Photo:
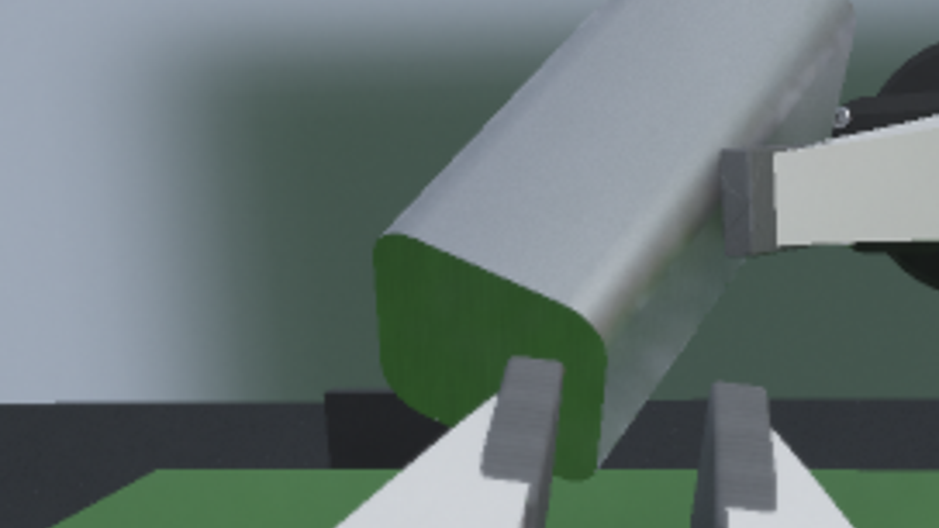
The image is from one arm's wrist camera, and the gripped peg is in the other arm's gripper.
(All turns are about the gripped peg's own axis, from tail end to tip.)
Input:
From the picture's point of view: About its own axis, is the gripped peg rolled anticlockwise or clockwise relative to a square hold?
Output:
Clockwise
